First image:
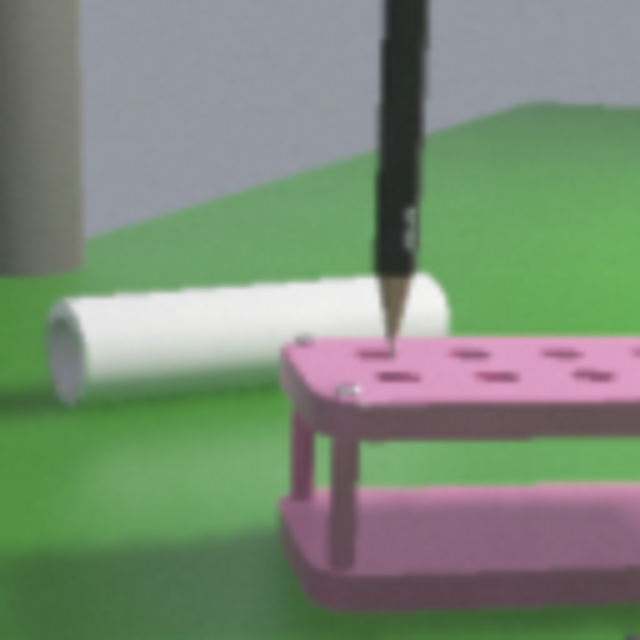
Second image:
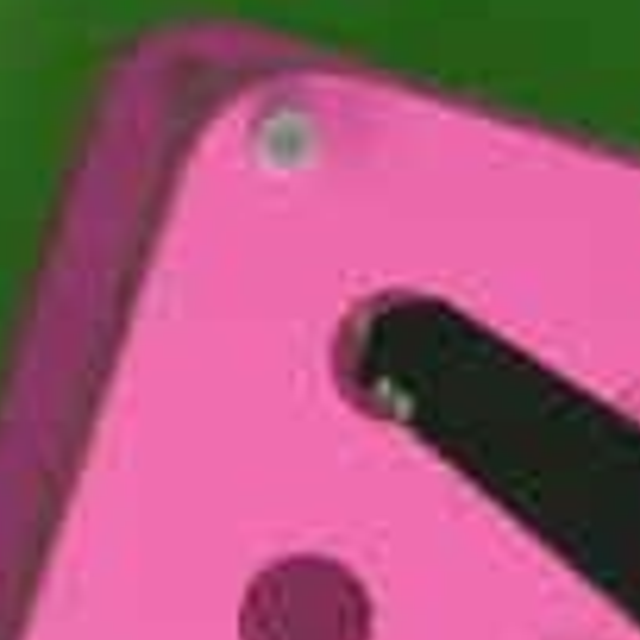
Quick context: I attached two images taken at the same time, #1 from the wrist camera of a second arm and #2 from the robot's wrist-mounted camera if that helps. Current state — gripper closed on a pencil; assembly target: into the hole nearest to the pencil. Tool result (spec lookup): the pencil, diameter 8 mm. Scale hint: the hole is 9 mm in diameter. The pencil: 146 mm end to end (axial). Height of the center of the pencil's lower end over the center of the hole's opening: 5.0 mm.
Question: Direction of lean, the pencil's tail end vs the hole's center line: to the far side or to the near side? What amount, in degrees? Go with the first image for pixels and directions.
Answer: 0.8° to the near side

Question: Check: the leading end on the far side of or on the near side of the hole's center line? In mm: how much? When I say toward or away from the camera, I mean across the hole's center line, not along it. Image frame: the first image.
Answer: 5.2 mm to the near side

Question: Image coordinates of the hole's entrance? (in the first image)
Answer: [396, 377]

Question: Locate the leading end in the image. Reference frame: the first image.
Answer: [391, 355]

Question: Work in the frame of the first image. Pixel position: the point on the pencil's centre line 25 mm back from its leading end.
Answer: [397, 207]

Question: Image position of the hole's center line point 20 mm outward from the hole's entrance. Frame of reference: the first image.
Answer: [402, 263]

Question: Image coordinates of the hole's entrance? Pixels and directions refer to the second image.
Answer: [397, 356]

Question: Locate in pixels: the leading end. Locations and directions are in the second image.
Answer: [359, 316]

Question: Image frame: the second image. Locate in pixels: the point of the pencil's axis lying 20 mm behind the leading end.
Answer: [449, 382]

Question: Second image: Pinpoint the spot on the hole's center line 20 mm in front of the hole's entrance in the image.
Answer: [492, 429]

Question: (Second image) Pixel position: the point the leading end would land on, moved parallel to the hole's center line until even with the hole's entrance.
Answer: [339, 300]

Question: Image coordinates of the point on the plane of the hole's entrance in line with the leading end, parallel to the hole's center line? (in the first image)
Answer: [390, 383]

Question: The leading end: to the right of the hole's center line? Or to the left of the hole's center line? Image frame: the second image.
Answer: Left

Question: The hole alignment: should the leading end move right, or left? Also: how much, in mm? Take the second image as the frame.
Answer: 3.8 mm right
